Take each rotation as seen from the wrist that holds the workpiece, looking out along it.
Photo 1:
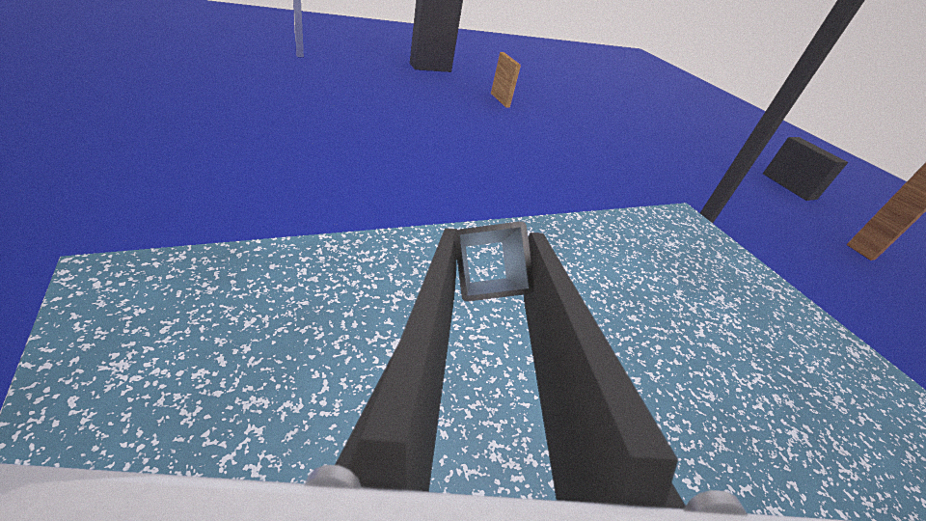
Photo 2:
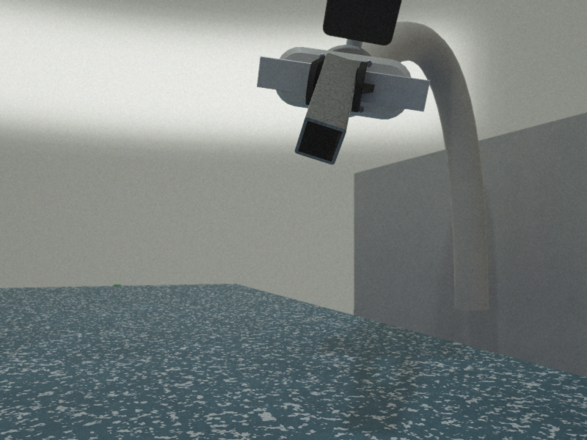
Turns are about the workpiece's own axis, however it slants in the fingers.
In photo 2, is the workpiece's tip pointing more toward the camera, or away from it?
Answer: toward
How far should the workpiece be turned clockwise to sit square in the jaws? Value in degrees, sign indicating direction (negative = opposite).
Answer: 10
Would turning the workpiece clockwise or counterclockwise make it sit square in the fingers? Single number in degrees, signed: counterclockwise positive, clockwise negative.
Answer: -10
